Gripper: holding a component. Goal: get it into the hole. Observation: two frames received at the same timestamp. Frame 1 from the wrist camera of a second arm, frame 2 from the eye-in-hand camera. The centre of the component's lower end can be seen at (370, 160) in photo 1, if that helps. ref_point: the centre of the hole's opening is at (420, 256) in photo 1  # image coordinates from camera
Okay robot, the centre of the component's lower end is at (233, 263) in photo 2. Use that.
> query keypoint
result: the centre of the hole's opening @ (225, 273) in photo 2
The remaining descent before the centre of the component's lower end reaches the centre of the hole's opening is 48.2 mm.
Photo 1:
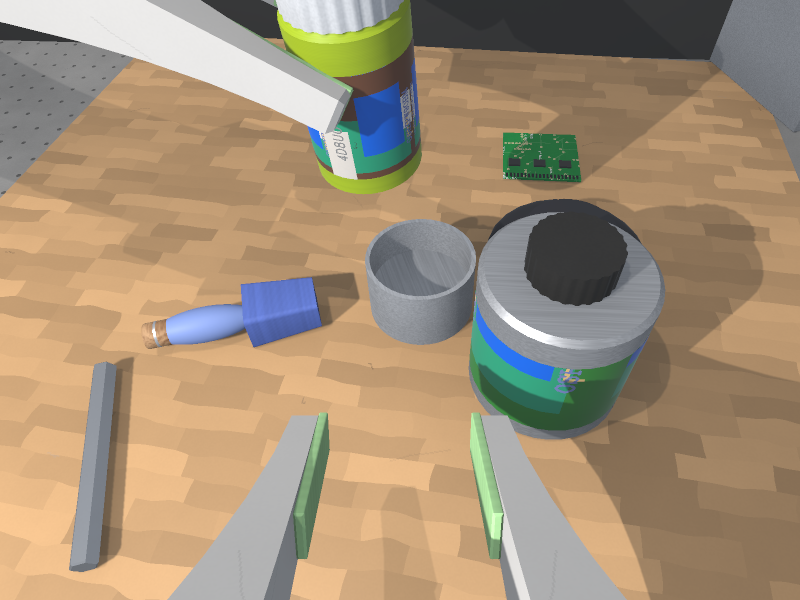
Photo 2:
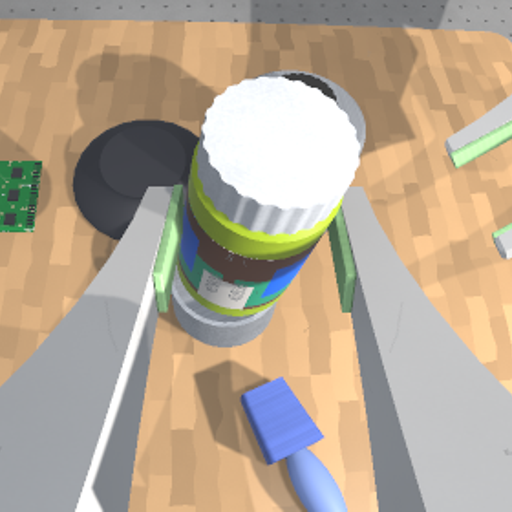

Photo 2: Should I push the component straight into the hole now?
No. Swing the component's back end 6.2° left, pivoting on its leading end. Shift the component 2.5 mm left and 16.9 mm away from the camera. Then guide it straight in.
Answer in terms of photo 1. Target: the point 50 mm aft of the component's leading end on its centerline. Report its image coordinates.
(347, 28)
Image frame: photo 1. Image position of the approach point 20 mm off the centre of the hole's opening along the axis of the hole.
(419, 221)
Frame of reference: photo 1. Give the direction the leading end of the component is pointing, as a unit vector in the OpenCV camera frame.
[0.09, 0.56, 0.82]
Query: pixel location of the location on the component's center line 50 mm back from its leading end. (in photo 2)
(264, 186)
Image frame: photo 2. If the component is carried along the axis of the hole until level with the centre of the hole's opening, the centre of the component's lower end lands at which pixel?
(228, 312)
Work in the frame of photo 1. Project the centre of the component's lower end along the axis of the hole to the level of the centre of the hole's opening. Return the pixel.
(380, 254)
